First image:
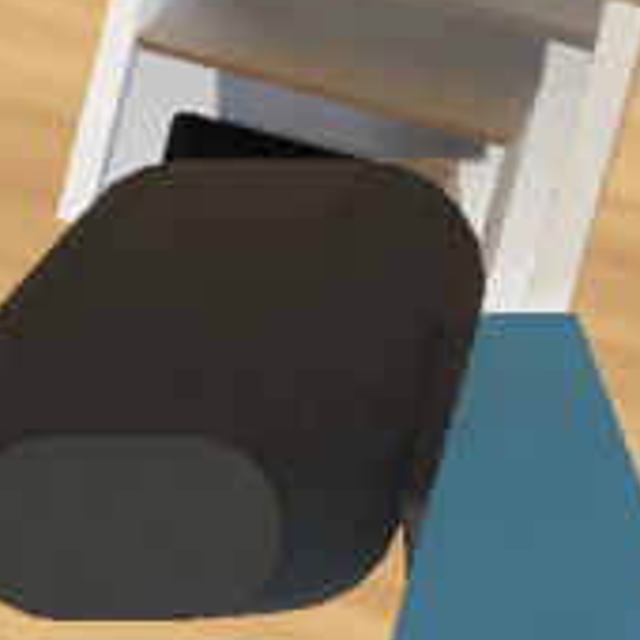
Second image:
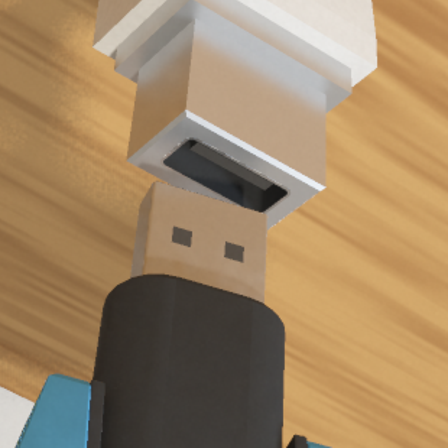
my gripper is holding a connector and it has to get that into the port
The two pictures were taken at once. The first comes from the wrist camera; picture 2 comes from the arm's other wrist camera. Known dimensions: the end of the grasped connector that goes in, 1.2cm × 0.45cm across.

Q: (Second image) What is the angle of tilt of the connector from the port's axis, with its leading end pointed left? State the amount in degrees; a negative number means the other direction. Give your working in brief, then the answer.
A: Leading end at (203, 208)
20 mm back along its center line: (187, 395)
If it were straight, that would be at (187, 395)
The difference has a component of 0.0 px right
At about 11.5 px/mm, that's 0.0 / 11.5 = 0.0 mm
Its tail end leans asin(0.0 / 20) = 0° that way
So: 0
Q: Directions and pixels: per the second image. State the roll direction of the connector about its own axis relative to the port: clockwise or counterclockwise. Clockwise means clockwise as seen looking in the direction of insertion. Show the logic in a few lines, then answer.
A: Across its leading end, its midline runs from (146, 191) to (260, 225)
Matched to the port, that would run from (154, 182) to (251, 234)
So it's rolled about 16° counterclockwise
So: Counterclockwise
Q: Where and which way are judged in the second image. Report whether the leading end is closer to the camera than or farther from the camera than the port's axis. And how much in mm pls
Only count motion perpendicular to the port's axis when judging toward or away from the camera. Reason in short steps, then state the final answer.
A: The second image: leading end at (203, 208), port at (225, 177)
The first image: leading end at (324, 207), port at (297, 196)
Let g be the gap along the axis, d the offset away from the second image's camera, and s the offset to the right in the second image
s ≈ -2.0 mm
In the second image it looks 3.2 mm out along the axis: 0.78 g + 0.63 d + 0.01 s = 3.2
In the first image it looks -0.2 mm out along the axis: 0.29 g - 0.58 d + 0.76 s = -0.2
Solving: g = 4.3 mm, d = -0.2 mm
So: 0.2 mm closer
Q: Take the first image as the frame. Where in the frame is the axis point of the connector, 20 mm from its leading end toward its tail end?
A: (243, 336)
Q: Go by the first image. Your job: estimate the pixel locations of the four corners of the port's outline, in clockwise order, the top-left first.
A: (174, 106), (446, 179), (419, 284), (147, 212)
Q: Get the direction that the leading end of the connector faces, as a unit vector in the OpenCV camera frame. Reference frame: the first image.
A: [-0.03, -0.18, 0.98]
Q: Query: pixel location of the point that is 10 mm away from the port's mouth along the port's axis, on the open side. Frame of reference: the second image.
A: (220, 260)
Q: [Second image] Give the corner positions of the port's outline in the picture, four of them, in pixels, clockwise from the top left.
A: (160, 162), (190, 137), (290, 191), (259, 215)
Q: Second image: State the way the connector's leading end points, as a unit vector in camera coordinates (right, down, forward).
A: [0.07, -0.63, 0.77]
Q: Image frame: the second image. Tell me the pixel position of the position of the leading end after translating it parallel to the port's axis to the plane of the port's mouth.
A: (206, 175)
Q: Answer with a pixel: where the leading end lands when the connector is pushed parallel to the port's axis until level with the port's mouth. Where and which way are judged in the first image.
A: (339, 184)
